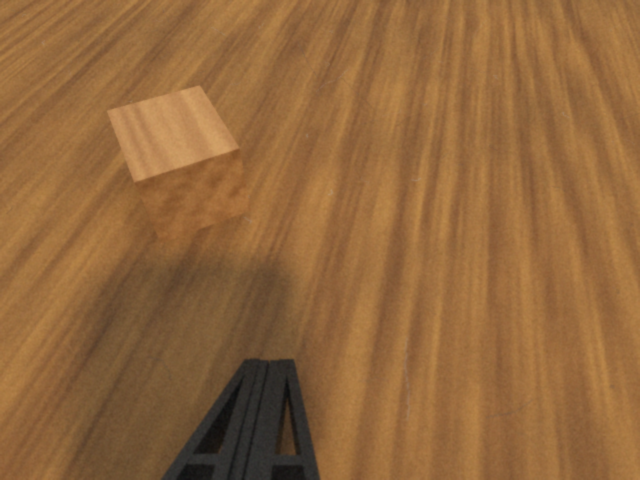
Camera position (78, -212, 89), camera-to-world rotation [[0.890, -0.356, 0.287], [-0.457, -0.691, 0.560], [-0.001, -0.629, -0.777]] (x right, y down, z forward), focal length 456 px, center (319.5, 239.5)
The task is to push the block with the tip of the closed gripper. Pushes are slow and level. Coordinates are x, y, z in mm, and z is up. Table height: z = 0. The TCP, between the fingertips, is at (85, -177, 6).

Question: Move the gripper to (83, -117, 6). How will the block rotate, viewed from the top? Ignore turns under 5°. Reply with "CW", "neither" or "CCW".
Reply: CW
